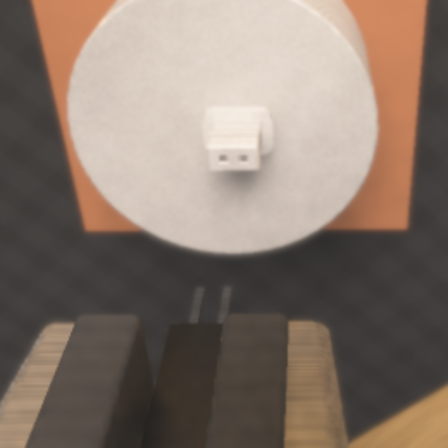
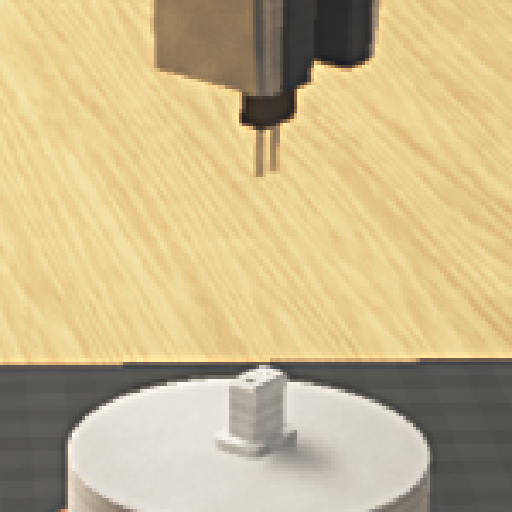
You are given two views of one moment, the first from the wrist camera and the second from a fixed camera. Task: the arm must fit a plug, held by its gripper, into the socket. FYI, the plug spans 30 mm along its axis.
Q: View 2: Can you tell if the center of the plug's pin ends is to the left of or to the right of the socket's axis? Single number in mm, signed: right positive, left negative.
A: 0.4

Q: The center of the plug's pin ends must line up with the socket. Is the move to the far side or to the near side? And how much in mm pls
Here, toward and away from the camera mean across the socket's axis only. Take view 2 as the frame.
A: Near side, 0.5 mm
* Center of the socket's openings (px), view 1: x=233, y=159
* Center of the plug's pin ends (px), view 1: x=214, y=289
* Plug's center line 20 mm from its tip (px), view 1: x=192, y=417
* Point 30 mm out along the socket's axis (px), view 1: x=211, y=274
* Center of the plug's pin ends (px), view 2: x=266, y=174
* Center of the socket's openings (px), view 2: x=257, y=376
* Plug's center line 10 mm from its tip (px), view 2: x=268, y=111
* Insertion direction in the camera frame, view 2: [-0.04, 0.91, 0.42]
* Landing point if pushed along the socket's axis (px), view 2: x=260, y=375
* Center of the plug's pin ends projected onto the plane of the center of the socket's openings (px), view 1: x=237, y=159
